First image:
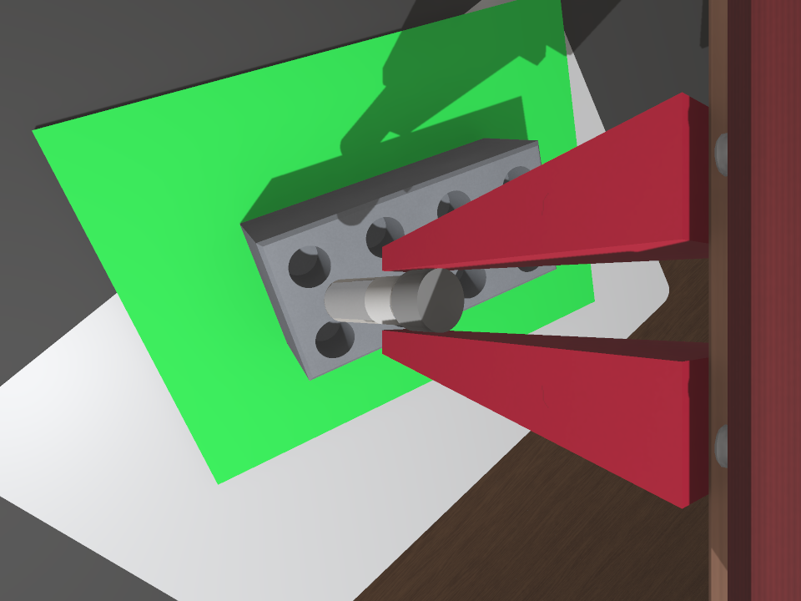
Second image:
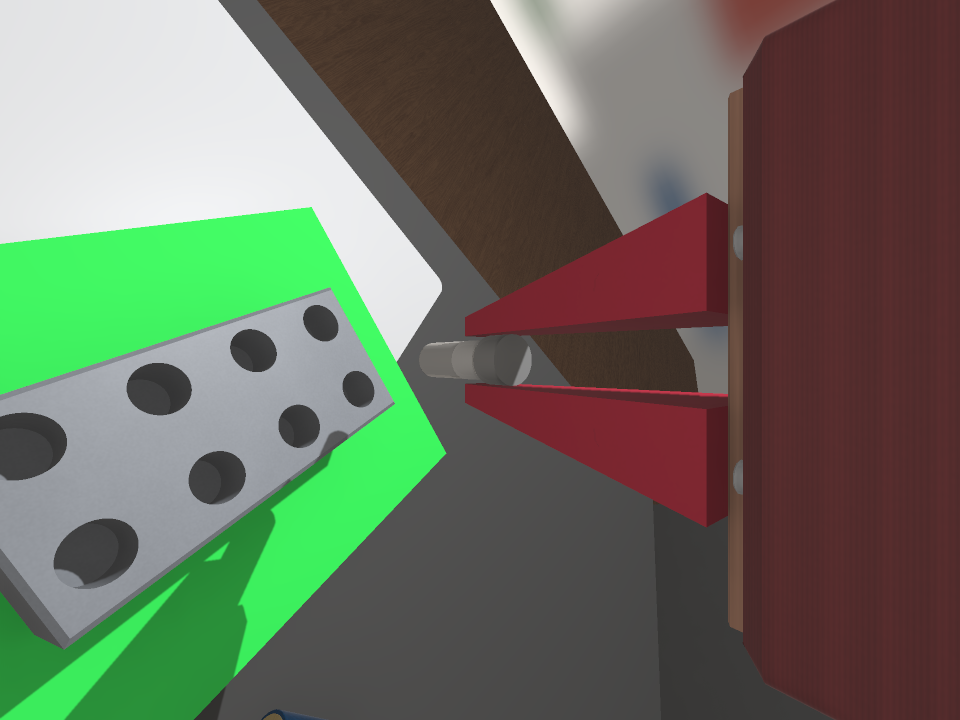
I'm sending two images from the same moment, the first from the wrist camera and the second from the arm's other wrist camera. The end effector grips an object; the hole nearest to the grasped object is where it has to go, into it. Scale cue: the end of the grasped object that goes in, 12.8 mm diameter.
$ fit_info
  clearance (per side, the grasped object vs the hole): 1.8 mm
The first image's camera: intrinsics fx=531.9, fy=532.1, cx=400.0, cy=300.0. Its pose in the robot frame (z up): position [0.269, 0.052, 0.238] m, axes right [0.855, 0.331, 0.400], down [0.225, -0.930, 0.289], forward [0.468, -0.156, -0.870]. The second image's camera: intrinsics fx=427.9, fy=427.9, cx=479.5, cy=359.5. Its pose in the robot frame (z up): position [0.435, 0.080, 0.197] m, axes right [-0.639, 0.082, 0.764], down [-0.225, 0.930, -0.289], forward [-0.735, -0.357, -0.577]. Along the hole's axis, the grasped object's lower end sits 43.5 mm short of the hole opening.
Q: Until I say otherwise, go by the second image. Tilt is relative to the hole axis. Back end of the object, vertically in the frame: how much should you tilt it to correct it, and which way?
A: 11.8°, up
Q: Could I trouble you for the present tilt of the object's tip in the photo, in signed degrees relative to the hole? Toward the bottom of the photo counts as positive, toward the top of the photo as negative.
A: -11.8°
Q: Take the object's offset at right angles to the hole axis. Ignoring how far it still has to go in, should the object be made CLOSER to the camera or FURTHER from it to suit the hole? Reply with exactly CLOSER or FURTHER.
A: CLOSER
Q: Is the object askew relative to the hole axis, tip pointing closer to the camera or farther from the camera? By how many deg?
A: 18.4° farther
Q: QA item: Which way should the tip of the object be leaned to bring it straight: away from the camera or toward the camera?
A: The tip should be leaned 18.4° toward the camera.
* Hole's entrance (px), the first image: [310, 267]
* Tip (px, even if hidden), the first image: [340, 300]
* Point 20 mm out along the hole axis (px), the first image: [324, 280]
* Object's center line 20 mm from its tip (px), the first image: [380, 300]
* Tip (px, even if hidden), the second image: [432, 360]
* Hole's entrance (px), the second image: [358, 388]
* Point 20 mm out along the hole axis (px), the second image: [388, 376]
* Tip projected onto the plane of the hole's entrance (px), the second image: [362, 388]
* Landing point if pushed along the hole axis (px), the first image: [305, 266]
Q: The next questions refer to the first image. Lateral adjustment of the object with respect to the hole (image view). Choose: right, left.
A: Right
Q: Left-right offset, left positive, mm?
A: 1.7 mm
